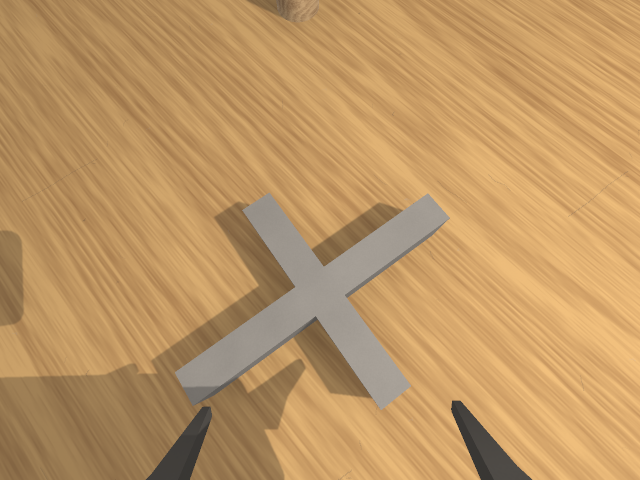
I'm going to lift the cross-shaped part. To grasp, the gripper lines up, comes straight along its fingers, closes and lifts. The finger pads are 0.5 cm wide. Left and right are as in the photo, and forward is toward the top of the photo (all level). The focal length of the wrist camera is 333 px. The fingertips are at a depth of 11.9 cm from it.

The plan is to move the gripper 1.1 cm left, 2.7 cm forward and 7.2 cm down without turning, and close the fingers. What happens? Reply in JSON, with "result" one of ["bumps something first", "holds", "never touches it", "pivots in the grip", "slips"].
{"result": "bumps something first"}

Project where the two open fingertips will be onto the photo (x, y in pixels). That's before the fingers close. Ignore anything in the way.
(238, 335) and (384, 331)

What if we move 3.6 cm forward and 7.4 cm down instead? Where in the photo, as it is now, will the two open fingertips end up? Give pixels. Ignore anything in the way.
(258, 320) and (401, 315)
